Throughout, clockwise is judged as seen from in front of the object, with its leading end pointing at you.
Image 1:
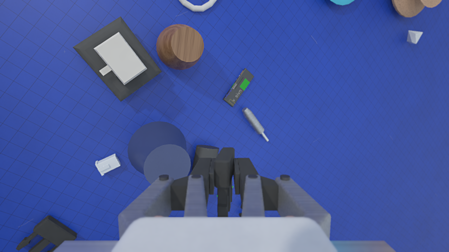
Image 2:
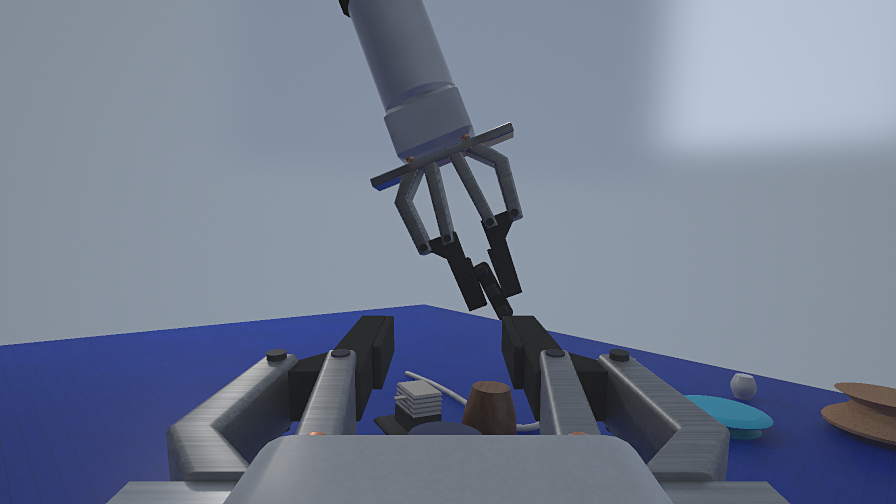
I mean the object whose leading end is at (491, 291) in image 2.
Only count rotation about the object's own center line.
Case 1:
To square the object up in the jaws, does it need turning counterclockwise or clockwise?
Clockwise

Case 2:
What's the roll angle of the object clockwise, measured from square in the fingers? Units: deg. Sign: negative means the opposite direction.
-7
